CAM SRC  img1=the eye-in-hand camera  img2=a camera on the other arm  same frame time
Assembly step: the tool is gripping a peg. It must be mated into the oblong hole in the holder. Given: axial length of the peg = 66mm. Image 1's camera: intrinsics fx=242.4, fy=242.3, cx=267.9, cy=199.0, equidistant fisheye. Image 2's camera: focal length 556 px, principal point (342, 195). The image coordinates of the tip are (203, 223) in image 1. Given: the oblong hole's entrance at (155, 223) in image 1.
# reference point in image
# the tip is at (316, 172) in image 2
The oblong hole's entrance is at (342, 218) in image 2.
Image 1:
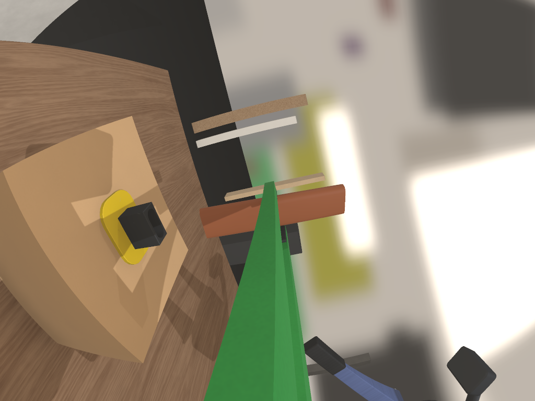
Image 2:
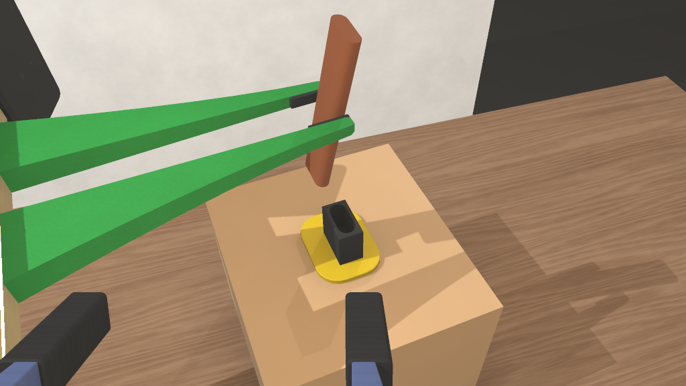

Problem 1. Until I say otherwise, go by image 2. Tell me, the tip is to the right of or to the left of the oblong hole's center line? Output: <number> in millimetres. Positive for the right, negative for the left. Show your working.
Tip at (316, 172), oblong hole at (342, 218)
Gap along the axis ≈ 31.9 mm
Pushed straight in, it lands at (320, 225)
Its miss has a component of 22.0 px to the left
Scale that way ≈ 2.27 px/mm
Offset = 22.0 / 2.27 = 9.7 mm
=> -9.7

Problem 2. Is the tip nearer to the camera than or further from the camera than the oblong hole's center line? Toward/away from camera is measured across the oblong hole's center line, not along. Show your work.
Image 2: tip at (316, 172), oblong hole at (342, 218)
Image 1: tip at (203, 223), oblong hole at (155, 223)
Let g be the gap along the axis, d the offset away from image 2's camera, and s the offset to the right in image 2
s ≈ -9.7 mm
In image 2 it looks 18.3 mm out along the axis: 0.66 g + 0.75 d + 0.02 s = 18.3
In image 1 it looks 21.4 mm out along the axis: 0.83 g - 0.07 d + 0.55 s = 21.4
Solving: g = 31.9 mm, d = -3.4 mm
=> nearer

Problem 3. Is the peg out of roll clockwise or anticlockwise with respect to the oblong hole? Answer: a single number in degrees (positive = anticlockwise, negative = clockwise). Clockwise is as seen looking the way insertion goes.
3

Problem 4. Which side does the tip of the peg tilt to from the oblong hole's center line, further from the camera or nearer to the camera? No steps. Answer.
further
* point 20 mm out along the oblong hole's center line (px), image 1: (187, 216)
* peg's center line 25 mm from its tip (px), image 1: (257, 214)
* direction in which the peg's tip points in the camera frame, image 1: [-0.98, 0.17, -0.07]
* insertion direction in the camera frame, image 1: [-0.97, 0.20, 0.12]
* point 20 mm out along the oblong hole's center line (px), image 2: (341, 186)
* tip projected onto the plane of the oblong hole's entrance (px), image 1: (148, 234)

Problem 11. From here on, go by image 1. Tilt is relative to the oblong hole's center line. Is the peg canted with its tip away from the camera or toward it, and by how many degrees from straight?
Tip toward the camera, 11°

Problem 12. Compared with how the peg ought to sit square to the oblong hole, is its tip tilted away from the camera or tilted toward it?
Toward it
